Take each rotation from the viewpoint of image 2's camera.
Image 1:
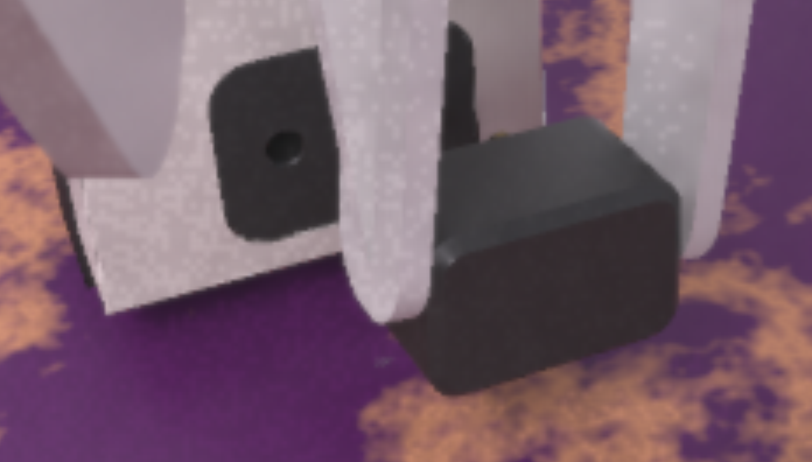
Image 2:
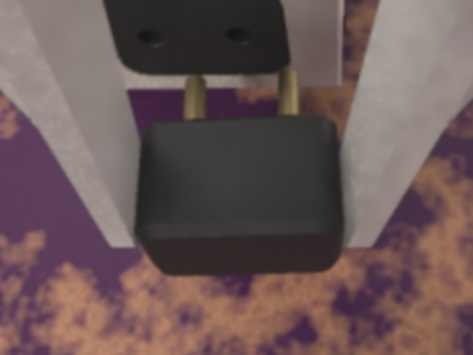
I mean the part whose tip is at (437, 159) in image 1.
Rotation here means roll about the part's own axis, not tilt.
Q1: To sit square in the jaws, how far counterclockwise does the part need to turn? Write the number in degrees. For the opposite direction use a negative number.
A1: -5

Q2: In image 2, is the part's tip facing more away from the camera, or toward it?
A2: away

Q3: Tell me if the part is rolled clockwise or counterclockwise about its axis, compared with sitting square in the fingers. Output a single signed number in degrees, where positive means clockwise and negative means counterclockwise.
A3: -5
